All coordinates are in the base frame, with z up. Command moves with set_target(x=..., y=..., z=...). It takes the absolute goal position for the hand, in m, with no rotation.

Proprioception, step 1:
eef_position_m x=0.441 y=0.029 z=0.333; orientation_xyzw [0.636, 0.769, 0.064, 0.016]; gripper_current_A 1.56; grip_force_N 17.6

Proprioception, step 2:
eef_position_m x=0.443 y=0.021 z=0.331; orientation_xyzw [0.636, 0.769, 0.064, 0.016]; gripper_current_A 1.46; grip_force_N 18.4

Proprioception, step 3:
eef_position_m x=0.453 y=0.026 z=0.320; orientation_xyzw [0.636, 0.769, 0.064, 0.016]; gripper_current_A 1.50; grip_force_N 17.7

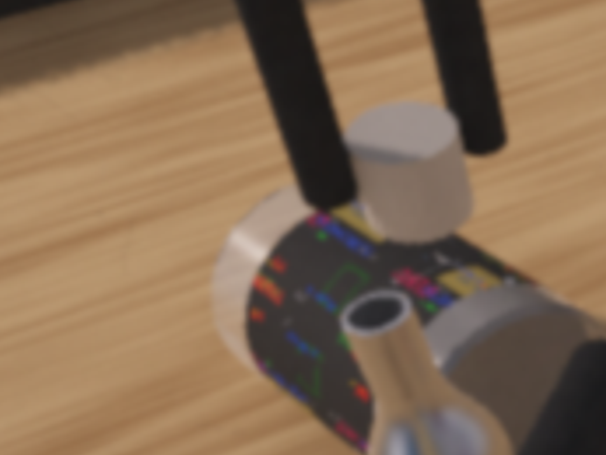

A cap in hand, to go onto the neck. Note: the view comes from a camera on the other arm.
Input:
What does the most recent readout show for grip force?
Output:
17.7 N

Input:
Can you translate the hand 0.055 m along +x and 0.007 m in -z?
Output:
set_target(x=0.508, y=0.026, z=0.313)

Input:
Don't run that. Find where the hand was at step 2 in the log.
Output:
x=0.443 y=0.021 z=0.331

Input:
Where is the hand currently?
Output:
x=0.453 y=0.026 z=0.320

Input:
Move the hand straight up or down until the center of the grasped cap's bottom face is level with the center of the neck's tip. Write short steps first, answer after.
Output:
Now at x=0.453 y=0.026 z=0.320
Move by x=0.000 y=0.000 z=-0.013
x: 0.453 + 0.000 = 0.453
y: 0.026 + 0.000 = 0.026
z: 0.320 - 0.013 = 0.307
So: set_target(x=0.453, y=0.026, z=0.307)
